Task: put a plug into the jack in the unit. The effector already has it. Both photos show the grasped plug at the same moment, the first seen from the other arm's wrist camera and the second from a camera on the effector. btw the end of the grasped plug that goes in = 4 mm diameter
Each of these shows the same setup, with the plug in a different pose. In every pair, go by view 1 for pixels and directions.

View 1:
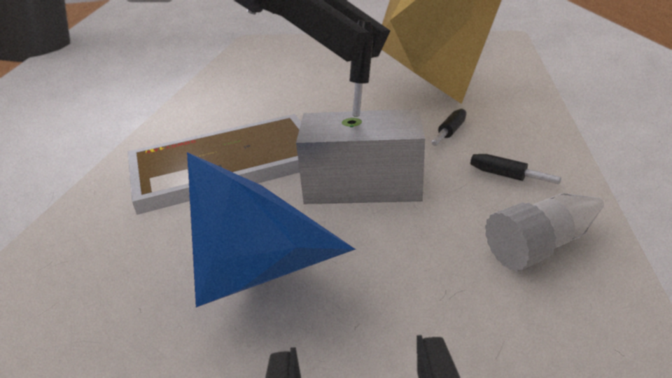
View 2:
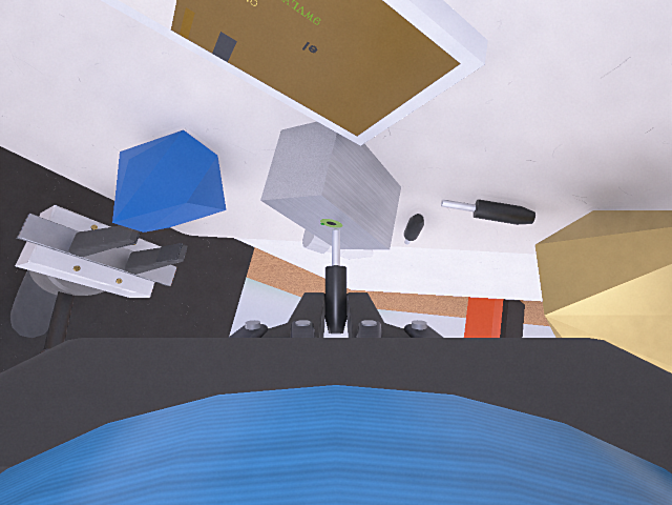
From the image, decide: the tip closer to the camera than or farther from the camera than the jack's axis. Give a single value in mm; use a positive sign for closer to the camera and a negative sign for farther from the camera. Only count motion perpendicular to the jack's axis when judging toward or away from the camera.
-2

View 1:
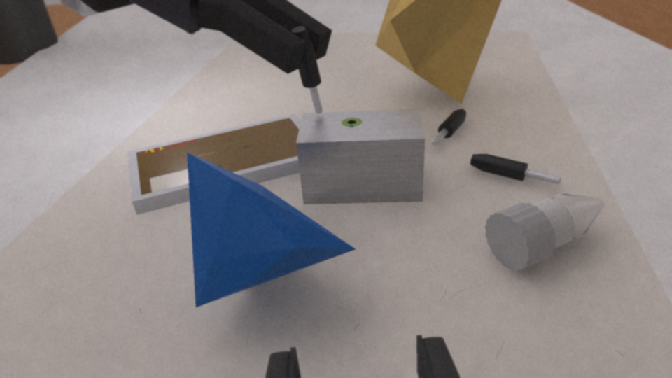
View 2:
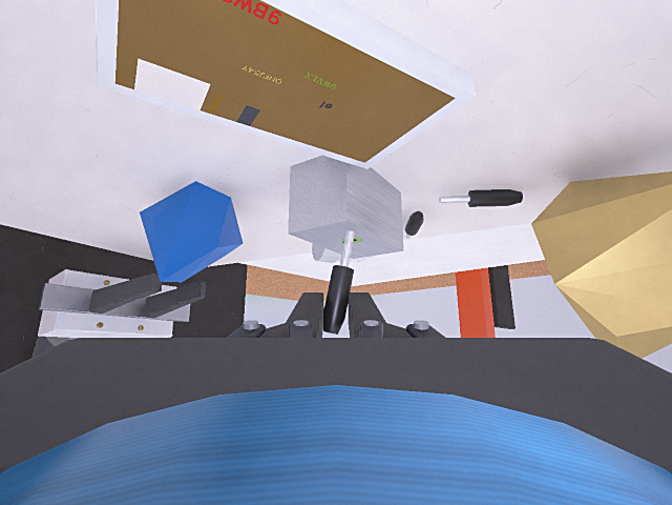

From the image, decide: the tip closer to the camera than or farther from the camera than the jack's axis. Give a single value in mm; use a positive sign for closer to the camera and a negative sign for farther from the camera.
-11

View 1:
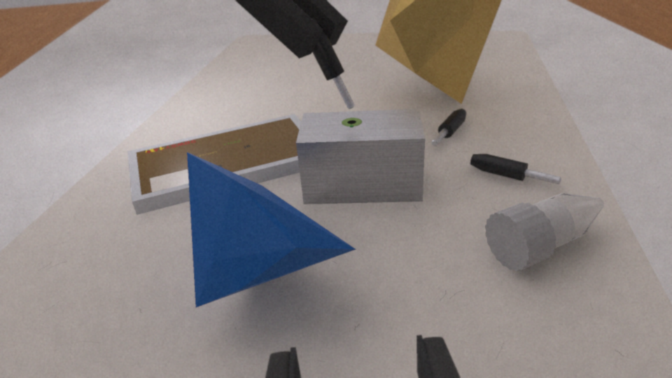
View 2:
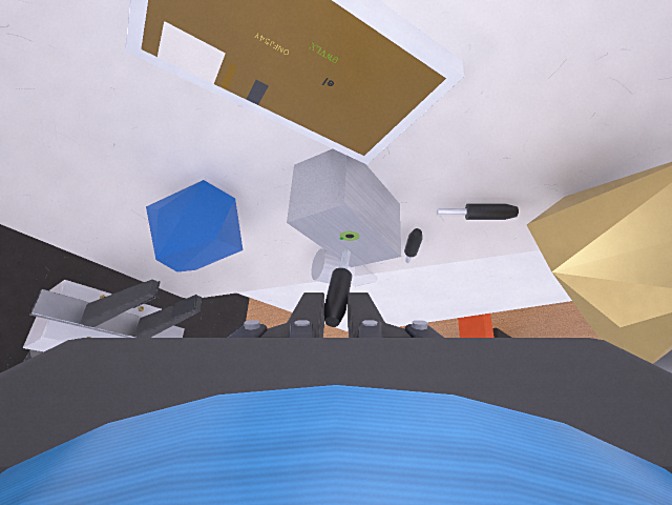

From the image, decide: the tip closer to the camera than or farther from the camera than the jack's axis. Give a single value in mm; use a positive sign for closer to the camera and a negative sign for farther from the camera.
+2

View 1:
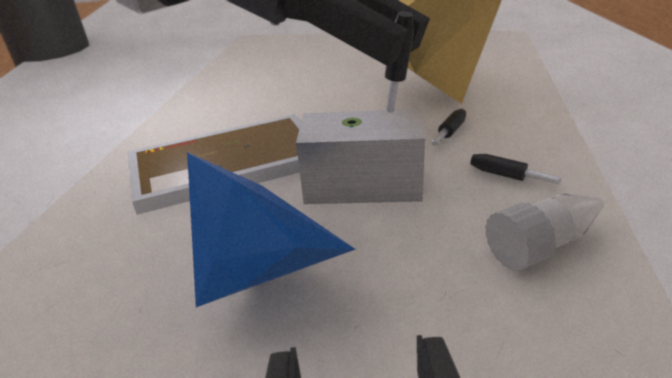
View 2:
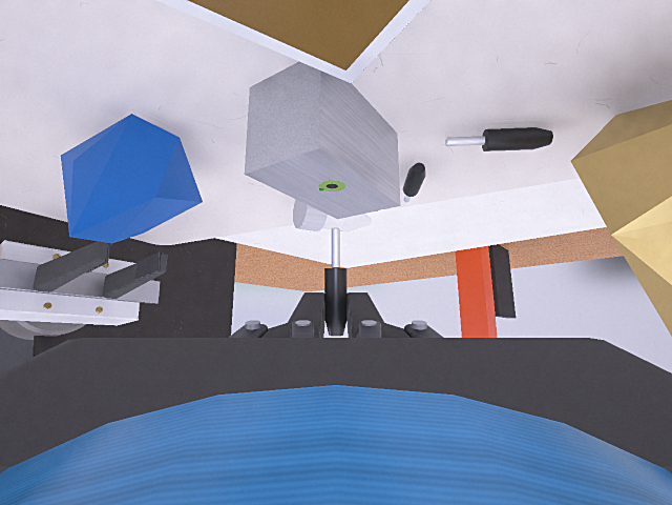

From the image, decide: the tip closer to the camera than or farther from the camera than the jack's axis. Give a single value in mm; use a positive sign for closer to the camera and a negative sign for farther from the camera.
+11

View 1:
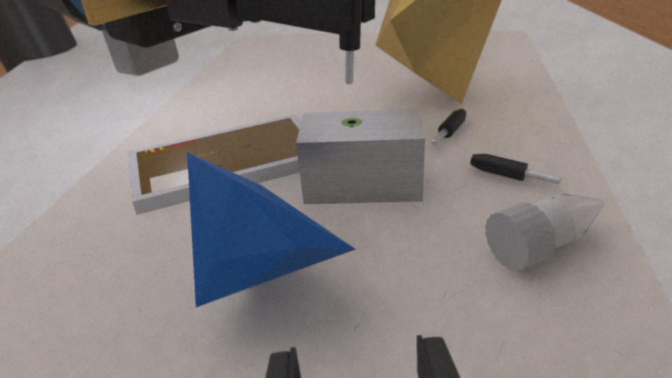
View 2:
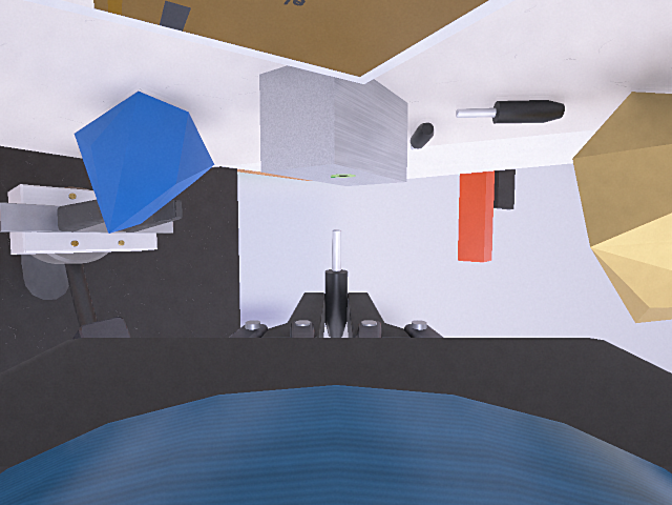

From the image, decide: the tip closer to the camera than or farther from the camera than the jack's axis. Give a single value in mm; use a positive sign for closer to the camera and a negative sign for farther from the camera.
+3
